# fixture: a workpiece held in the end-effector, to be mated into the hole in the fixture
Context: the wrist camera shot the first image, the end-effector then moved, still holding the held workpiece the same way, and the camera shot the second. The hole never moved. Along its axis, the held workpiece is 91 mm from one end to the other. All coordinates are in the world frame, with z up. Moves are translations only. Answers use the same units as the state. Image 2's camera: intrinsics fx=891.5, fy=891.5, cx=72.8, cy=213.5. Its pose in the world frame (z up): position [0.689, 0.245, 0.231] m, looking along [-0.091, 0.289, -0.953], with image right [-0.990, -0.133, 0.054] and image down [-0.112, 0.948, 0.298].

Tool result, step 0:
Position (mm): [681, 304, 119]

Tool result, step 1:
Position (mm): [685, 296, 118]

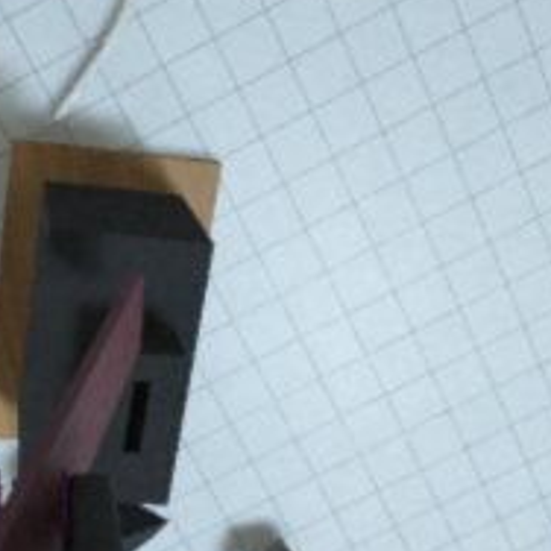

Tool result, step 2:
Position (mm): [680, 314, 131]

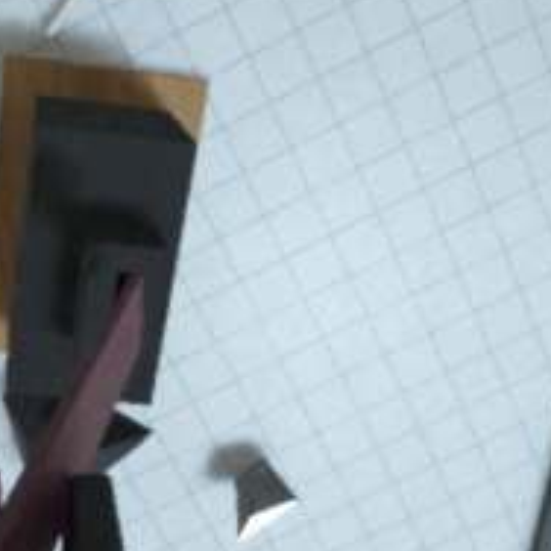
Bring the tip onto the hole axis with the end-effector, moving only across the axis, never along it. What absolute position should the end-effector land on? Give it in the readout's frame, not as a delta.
[680, 321, 131]
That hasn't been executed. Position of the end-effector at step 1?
[685, 296, 118]
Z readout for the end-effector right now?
131
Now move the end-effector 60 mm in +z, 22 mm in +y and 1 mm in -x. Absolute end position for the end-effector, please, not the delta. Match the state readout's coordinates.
[679, 336, 191]
